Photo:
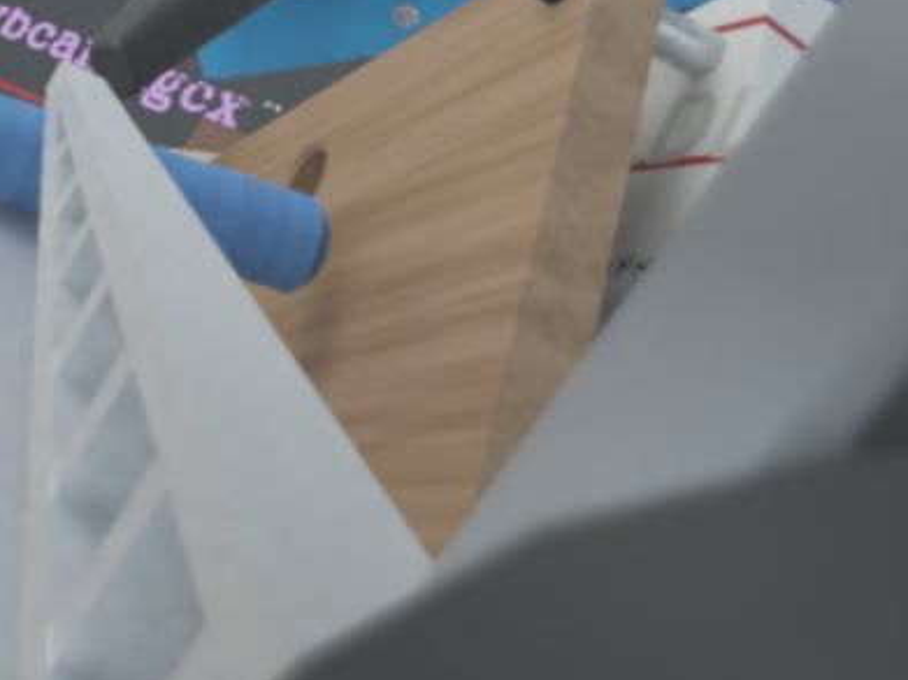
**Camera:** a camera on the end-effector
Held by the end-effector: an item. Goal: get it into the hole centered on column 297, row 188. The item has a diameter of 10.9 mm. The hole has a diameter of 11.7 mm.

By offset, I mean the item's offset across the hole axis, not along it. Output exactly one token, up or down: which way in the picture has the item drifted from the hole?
down
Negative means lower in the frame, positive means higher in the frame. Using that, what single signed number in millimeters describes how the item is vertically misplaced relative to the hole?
-5.6 mm
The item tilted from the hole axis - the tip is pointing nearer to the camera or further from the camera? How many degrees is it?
nearer, 0.3°
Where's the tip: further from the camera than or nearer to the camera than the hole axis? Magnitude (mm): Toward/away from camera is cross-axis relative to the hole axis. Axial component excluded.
nearer, 24.3 mm
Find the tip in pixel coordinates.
(316, 250)
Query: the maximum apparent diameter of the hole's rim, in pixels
92 px
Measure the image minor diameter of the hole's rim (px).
32 px
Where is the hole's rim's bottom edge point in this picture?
(277, 229)
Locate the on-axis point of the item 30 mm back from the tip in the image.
(58, 167)
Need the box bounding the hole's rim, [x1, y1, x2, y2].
[273, 147, 323, 230]
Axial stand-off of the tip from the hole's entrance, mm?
3.6 mm
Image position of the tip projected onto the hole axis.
(273, 176)
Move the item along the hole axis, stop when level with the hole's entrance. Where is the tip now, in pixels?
(344, 265)
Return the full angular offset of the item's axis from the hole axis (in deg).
8.2°
